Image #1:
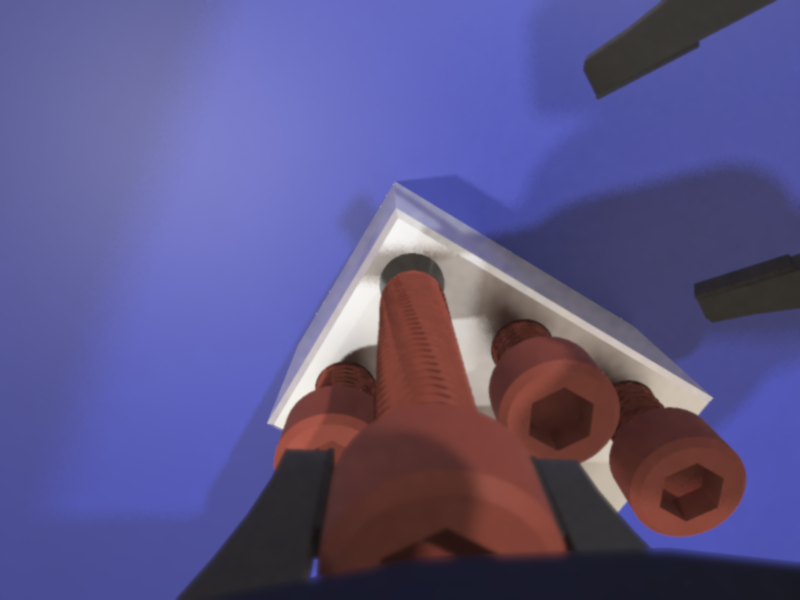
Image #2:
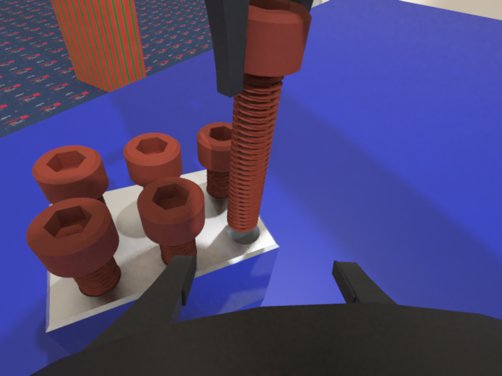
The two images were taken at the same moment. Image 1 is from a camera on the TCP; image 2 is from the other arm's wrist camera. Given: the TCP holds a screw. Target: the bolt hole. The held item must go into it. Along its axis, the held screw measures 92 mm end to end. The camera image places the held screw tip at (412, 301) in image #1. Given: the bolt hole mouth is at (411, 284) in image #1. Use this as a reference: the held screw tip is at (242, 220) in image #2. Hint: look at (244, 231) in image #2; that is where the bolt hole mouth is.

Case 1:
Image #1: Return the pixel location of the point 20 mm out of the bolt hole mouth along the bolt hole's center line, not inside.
(414, 310)
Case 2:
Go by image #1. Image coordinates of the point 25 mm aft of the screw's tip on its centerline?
(416, 338)
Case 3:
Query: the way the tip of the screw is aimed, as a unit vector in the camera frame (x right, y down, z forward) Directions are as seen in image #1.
[-0.01, -0.30, 0.95]
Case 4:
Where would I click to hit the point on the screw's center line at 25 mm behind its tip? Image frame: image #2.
(246, 183)
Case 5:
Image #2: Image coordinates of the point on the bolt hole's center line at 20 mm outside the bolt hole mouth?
(247, 205)
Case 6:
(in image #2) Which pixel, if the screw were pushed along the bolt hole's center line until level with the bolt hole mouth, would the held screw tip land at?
(241, 229)
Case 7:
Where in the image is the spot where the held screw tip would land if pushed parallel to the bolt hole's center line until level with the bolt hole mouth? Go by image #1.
(411, 292)
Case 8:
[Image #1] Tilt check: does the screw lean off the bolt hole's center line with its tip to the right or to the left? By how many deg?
0.0°
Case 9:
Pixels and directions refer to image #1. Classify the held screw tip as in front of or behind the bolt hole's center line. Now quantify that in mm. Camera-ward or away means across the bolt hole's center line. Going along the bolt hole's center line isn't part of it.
1.9 mm behind
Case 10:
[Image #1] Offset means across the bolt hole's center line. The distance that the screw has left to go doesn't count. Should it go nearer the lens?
Yes
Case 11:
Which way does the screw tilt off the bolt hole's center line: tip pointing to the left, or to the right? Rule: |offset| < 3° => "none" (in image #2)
none
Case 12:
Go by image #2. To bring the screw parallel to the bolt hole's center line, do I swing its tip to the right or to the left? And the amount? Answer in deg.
0.0°
